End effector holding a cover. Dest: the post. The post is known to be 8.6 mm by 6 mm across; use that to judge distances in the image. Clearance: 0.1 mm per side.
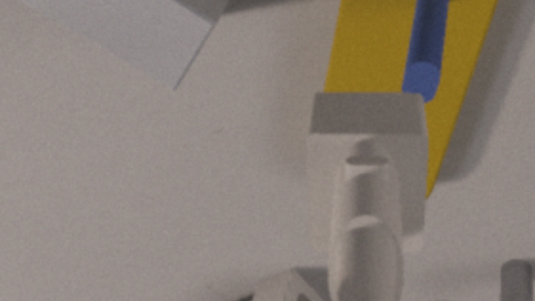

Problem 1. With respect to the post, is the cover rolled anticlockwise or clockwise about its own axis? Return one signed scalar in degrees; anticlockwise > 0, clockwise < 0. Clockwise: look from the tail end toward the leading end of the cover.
11
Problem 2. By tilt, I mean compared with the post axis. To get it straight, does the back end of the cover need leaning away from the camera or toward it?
Away from the camera
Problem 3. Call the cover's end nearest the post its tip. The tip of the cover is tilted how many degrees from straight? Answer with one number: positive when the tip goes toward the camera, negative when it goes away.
-11°
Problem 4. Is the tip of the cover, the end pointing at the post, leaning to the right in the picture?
No
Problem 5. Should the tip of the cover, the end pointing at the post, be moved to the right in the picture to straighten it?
Yes
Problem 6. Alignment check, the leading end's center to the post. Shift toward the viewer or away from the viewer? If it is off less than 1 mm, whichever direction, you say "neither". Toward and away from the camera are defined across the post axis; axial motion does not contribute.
away
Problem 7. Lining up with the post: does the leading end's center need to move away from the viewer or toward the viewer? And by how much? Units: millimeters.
away, 1.8 mm
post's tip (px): (420, 83)
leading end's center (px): (367, 149)
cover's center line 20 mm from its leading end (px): (366, 221)
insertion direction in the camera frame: [0.12, -0.70, 0.71]
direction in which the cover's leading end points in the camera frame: [0.00, -0.57, 0.82]
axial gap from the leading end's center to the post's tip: 22.6 mm
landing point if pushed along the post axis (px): (384, 67)
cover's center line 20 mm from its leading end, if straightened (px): (348, 241)
